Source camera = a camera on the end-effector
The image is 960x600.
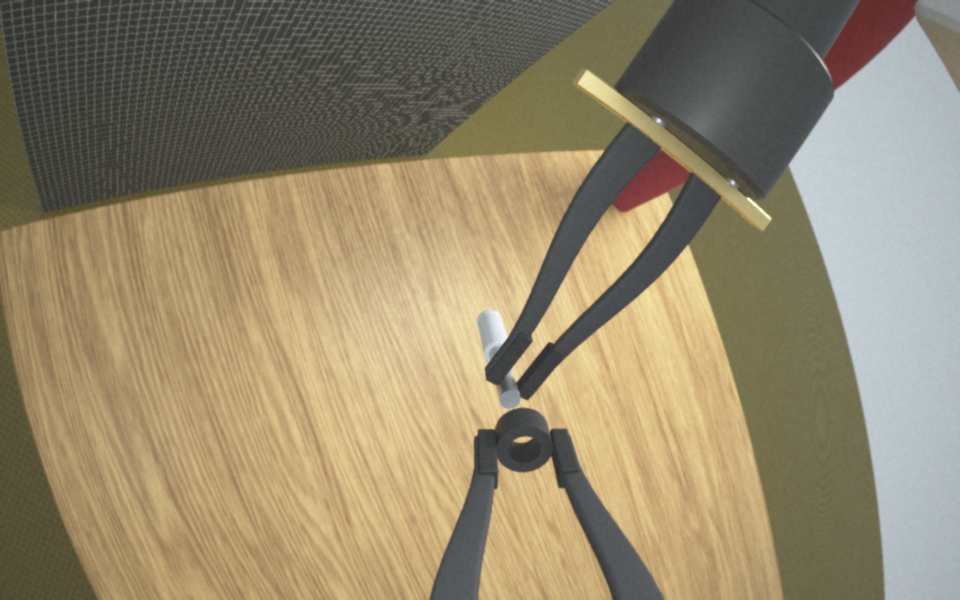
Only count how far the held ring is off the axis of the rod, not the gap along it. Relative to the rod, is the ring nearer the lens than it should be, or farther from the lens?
Farther
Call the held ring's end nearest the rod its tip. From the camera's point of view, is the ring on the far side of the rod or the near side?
The far side
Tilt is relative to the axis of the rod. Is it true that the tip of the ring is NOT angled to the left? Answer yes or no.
yes
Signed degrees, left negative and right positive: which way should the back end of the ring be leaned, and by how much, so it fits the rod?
+3°
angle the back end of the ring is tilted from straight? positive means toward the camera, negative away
+3°
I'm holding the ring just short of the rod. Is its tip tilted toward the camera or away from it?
Away from the camera.
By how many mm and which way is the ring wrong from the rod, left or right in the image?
1 mm right
